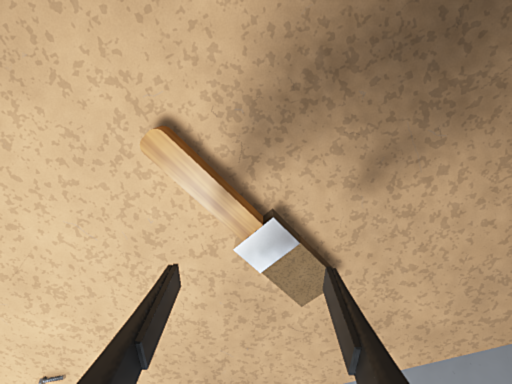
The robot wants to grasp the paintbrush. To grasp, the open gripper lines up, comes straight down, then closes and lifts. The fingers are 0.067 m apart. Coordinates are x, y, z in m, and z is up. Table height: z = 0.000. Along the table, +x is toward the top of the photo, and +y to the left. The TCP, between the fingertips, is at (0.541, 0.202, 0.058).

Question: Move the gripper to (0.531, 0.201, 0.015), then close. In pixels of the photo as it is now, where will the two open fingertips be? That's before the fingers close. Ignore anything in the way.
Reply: (204, 240) and (308, 242)

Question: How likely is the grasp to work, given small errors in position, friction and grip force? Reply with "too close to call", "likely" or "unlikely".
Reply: unlikely
